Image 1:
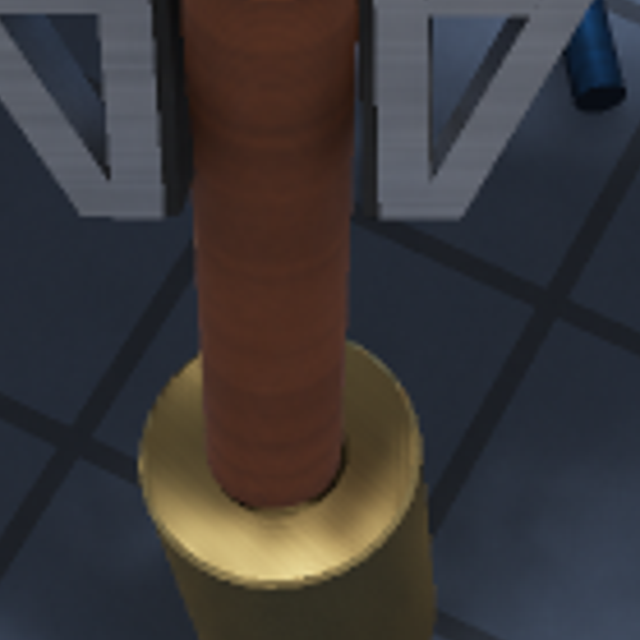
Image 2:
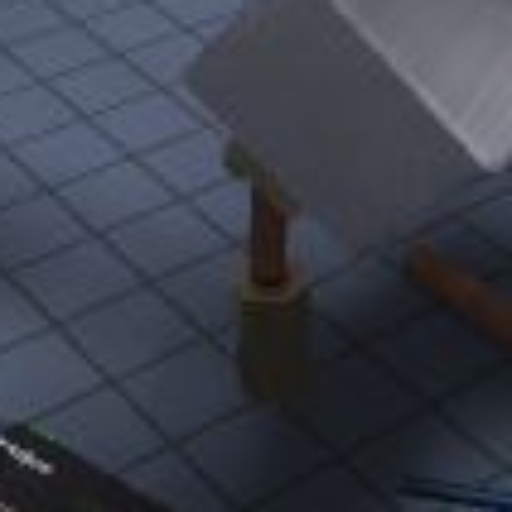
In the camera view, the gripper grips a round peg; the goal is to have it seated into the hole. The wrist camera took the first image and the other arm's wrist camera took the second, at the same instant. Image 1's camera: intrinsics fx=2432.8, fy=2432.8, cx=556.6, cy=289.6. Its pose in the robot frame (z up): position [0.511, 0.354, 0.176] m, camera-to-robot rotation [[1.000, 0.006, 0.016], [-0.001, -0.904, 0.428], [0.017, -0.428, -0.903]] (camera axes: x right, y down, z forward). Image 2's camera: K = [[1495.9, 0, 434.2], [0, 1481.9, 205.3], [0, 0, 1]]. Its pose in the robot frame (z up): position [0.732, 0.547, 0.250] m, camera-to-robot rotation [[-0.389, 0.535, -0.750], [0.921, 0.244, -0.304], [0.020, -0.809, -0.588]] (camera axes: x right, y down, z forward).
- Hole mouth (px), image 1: [279, 451]
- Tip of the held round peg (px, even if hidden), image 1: [274, 454]
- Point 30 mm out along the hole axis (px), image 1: [230, 239]
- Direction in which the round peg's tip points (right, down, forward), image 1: [-0.09, 0.54, 0.83]
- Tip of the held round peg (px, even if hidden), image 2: [266, 268]
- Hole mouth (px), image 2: [270, 276]
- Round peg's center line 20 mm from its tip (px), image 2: [269, 206]
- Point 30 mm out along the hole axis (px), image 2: [264, 171]
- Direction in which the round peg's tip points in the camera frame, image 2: [-0.11, 0.73, 0.68]
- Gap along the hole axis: 2.0 mm
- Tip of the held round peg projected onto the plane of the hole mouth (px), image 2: [266, 275]
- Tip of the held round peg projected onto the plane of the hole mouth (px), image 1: [276, 466]

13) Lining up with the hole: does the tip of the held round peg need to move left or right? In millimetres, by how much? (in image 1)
Right, 0.4 mm

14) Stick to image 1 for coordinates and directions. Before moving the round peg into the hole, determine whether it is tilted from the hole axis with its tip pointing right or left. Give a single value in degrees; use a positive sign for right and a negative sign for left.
-6

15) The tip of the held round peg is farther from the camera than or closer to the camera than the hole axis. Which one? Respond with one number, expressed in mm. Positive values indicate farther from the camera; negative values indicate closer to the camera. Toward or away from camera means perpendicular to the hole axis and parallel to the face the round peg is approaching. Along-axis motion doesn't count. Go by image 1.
-0.9

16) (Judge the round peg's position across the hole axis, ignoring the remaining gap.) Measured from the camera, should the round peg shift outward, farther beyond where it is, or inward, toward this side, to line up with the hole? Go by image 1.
Outward

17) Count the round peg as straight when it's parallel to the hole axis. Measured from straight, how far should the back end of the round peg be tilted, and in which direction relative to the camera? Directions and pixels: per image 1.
6°, toward the camera

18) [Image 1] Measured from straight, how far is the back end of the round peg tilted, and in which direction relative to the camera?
6°, away from the camera
